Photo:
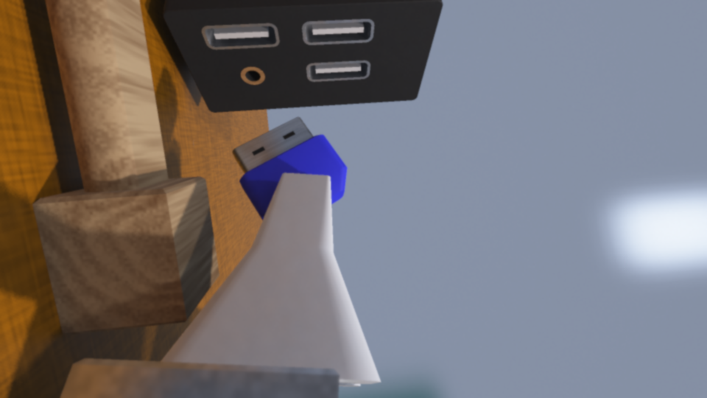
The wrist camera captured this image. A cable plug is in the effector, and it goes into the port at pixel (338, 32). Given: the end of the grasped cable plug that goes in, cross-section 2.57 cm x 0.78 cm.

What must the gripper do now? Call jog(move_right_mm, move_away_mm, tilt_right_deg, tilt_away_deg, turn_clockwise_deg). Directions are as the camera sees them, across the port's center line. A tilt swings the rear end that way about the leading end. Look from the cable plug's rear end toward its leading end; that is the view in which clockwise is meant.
jog(28.6, -3.0, -29, -8, -2)

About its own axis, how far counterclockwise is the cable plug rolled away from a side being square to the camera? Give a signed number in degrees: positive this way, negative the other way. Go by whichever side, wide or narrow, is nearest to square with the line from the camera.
-11

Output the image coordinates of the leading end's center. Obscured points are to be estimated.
(267, 137)

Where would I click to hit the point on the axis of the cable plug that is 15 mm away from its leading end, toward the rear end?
(290, 172)

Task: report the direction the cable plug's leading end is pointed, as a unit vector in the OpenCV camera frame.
[-0.56, -0.80, 0.22]

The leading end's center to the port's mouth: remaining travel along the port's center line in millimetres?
48.1 mm

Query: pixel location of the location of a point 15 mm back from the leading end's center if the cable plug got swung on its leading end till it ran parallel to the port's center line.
(268, 175)

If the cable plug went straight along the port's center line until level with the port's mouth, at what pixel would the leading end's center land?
(267, 39)
